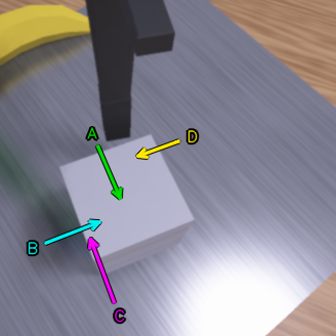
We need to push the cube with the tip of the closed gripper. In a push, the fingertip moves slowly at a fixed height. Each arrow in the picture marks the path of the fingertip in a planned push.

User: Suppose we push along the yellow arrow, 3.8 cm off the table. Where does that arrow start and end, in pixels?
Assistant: From (178, 141) to (138, 156)

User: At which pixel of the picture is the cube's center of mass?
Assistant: (124, 209)

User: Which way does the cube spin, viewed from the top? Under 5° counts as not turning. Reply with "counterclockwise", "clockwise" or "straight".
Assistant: counterclockwise
